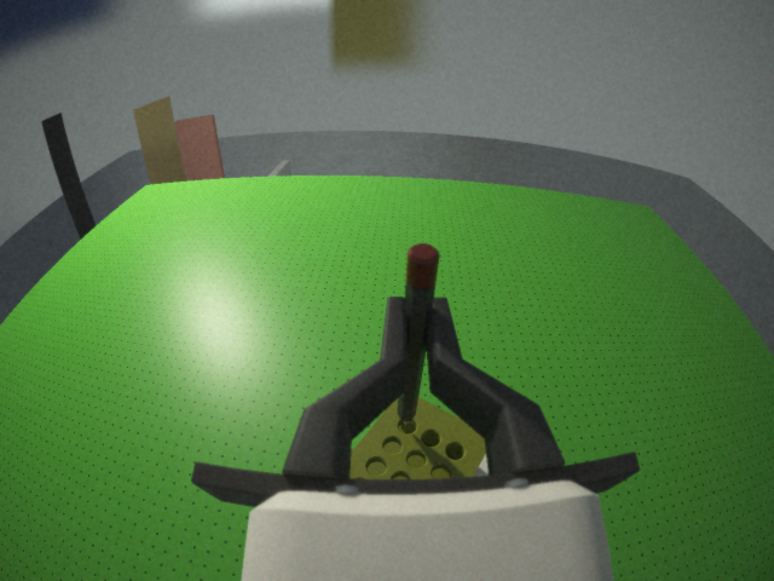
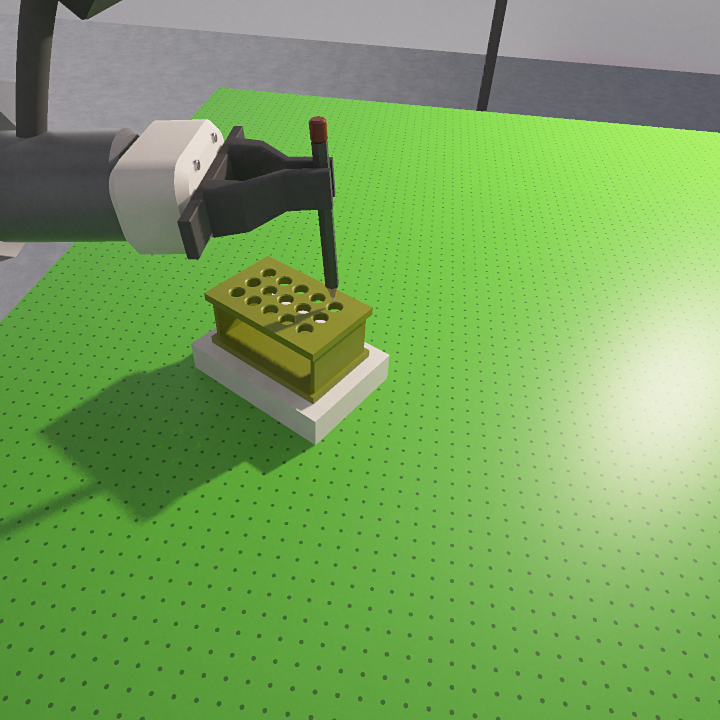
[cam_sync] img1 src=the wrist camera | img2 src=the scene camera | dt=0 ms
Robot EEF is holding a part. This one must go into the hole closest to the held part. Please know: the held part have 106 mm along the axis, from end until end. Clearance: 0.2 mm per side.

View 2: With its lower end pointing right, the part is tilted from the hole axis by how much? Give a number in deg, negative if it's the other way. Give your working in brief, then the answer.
Lower end at [333, 300]
50 mm back along its center line: [326, 224]
If it were straight, that would be at [335, 225]
The difference has a component of 8.3 px left
At about 1.86 px/mm, that's 8.3 / 1.86 = 4.5 mm
Its back end leans asin(4.5 / 50) = 5° that way, so its lower end points right
So: 5
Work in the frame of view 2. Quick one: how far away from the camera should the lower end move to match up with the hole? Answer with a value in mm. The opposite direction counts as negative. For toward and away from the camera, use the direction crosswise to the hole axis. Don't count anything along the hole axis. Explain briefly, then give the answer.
View 2: lower end at [333, 300], hole at [334, 306]
View 1: lower end at [405, 423], hole at [407, 425]
Let g be the gap along the axis, d the offset away from view 2's camera, and s the offset to the right in view 2
s ≈ -0.8 mm
In view 2 it looks 3.7 mm out along the axis: 0.79 g + 0.61 d = 3.7
In view 1 it looks -1.4 mm across the axis (right is positive): -0.98 d - 0.21 s = -1.4
Solving: g = 3.4 mm, d = 1.6 mm
So: -1.6
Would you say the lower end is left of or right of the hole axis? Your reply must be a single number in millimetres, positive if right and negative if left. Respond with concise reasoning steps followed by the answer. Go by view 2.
Lower end at [333, 300], hole at [334, 306]
Gap along the axis ≈ 3.5 mm
Pushed straight in, it lands at [333, 305]
Its miss has a component of 1.4 px left
Scale that way ≈ 1.67 px/mm
Offset = 1.4 / 1.67 = 0.8 mm
So: -0.8
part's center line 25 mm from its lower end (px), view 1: [408, 400]
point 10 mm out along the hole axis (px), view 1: [409, 415]
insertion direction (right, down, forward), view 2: [-0.05, 0.74, 0.68]
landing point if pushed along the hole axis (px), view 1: [404, 427]
